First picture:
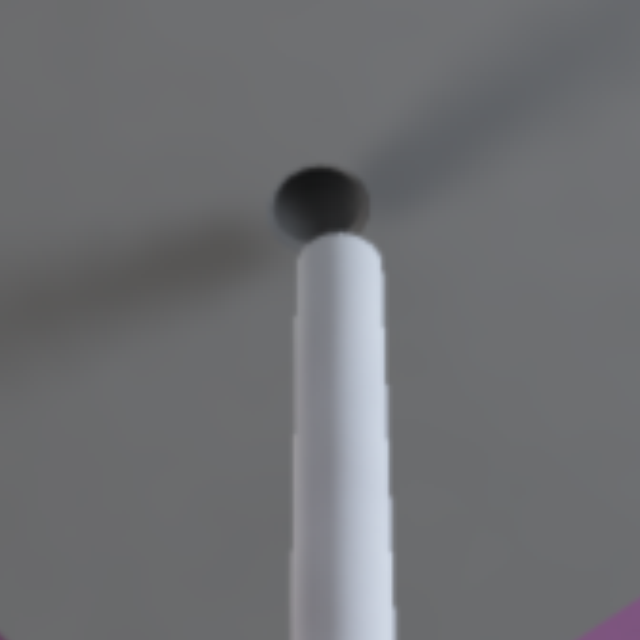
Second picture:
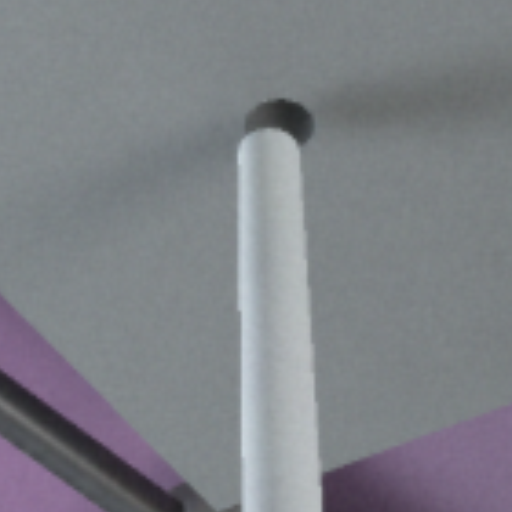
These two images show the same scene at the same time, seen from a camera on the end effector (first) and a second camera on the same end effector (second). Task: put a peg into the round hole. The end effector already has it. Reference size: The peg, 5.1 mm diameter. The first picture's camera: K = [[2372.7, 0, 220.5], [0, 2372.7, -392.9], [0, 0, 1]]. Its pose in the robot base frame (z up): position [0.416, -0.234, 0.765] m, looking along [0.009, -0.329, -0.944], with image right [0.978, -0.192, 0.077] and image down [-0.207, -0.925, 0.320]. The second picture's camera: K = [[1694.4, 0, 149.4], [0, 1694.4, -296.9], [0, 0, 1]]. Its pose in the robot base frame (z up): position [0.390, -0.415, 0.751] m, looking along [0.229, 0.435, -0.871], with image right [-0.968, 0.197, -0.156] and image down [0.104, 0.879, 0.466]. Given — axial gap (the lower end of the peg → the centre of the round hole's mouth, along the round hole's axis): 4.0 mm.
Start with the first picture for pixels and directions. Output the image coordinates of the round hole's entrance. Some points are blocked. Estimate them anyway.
x=318, y=209
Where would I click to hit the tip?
x=339, y=262
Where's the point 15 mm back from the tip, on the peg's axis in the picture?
x=340, y=441
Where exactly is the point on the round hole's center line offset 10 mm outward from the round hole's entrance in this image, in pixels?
x=338, y=306
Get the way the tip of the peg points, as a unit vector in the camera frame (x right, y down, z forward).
[0.04, -0.40, 0.92]
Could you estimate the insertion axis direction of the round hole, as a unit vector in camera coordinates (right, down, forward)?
[-0.08, -0.32, 0.94]
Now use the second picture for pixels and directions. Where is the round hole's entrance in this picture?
x=282, y=128
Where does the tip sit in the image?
x=268, y=149
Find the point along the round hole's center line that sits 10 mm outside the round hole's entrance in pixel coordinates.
x=271, y=212
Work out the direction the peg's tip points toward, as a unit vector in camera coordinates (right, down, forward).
[0.04, -0.40, 0.92]
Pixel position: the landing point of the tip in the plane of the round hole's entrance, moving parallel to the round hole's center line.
x=273, y=117
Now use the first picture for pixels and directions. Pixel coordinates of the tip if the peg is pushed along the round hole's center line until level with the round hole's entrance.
x=331, y=224
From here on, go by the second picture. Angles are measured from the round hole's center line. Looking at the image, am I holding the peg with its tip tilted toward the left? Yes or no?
Yes
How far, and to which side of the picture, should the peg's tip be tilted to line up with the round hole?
6° to the right
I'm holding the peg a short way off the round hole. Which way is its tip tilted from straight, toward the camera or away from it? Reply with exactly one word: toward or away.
away
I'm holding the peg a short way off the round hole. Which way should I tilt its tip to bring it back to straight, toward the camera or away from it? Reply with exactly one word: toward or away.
toward
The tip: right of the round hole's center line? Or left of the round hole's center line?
left
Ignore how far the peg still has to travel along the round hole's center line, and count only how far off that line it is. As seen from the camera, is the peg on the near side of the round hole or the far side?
near
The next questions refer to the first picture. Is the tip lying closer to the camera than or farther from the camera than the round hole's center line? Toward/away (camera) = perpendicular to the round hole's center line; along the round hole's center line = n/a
farther
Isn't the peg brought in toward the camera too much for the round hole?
No
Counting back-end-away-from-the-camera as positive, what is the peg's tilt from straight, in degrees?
3 degrees
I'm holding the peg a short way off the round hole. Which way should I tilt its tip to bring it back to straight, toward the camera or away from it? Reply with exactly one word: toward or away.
away
